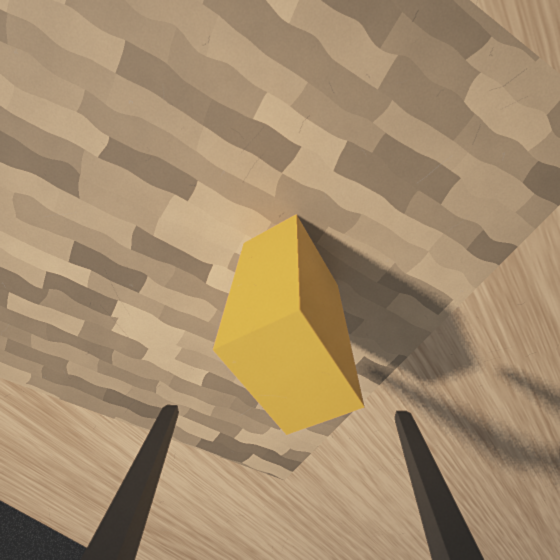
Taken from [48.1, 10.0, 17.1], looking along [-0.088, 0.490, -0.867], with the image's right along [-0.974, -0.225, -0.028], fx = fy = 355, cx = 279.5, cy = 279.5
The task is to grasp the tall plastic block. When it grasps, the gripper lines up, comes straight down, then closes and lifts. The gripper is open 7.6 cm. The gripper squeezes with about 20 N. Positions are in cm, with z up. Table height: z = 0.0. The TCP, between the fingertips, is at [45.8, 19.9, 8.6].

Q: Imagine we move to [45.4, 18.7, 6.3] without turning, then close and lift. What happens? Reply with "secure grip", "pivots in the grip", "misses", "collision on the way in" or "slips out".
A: secure grip

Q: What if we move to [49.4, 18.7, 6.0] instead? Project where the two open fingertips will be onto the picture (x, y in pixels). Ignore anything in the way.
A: [106, 316] and [301, 320]

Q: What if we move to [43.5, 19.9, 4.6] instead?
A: [253, 346] and [421, 349]
